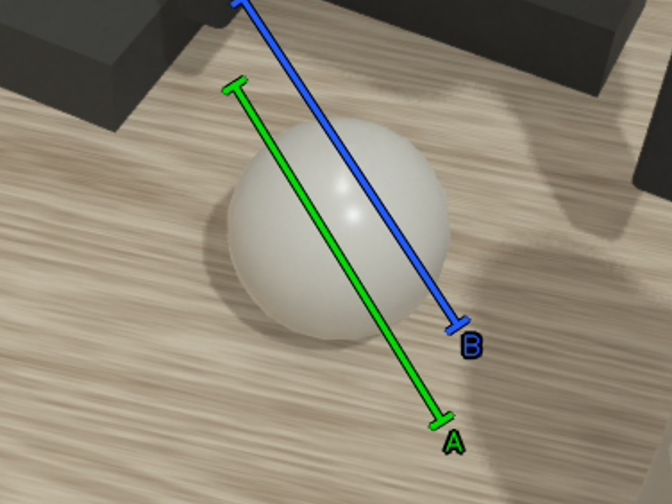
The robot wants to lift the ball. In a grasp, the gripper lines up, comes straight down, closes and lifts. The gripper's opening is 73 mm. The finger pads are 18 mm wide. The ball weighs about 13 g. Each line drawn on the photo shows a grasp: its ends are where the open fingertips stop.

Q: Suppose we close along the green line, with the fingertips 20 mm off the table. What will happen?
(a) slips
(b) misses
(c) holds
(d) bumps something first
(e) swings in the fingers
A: c
